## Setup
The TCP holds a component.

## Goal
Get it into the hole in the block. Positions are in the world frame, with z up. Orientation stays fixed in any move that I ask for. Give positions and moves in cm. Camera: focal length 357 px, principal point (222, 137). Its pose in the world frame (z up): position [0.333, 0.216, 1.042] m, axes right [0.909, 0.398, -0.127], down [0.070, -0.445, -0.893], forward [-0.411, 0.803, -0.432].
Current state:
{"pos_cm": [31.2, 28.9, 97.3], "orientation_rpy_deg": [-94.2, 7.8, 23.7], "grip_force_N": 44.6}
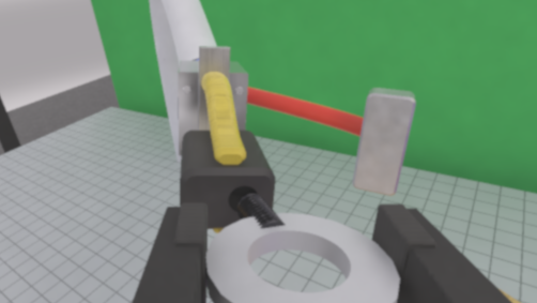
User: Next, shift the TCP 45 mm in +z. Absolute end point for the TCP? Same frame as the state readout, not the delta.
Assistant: [31.2, 28.9, 101.8]
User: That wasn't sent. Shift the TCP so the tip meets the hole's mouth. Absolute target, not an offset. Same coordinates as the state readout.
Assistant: [30.6, 29.8, 96.8]
